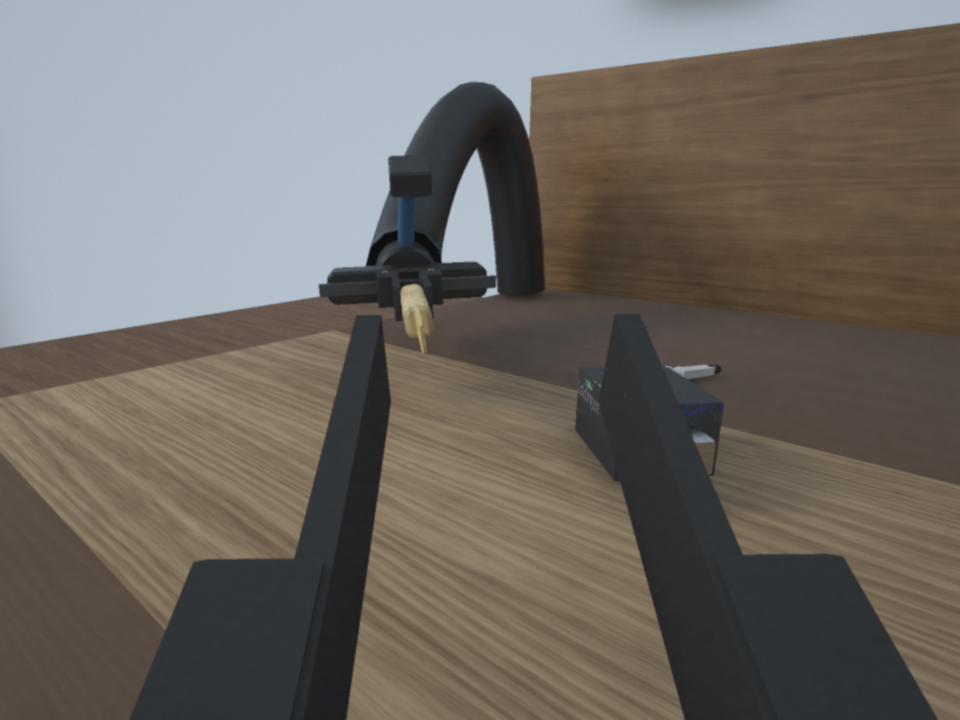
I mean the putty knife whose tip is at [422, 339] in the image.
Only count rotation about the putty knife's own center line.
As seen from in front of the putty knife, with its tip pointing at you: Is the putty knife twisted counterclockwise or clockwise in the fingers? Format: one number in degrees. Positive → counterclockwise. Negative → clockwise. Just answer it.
5.9
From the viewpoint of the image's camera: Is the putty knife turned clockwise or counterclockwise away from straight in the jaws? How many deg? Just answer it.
Counterclockwise, 5.9°
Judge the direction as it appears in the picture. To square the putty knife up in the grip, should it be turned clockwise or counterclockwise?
Clockwise
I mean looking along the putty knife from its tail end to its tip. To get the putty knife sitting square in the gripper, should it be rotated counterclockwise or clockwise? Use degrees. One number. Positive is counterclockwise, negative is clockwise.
5.9
